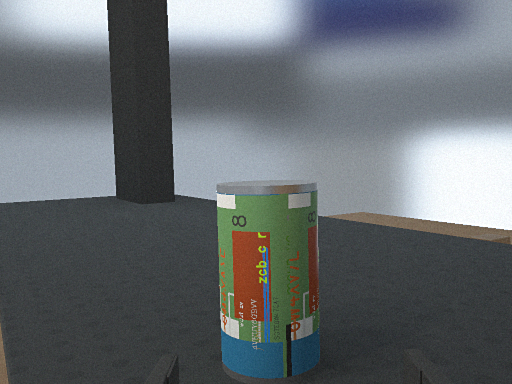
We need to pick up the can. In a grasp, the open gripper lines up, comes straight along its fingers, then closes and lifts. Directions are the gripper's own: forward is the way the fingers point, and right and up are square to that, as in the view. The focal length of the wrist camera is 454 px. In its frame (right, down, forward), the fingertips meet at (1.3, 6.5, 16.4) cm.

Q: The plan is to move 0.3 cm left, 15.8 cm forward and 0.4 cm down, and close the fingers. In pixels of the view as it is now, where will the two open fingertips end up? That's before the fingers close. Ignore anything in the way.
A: (213, 274) and (327, 272)

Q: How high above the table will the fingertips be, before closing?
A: 5.7 cm

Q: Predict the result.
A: It's held firmly, and lifts cleanly.
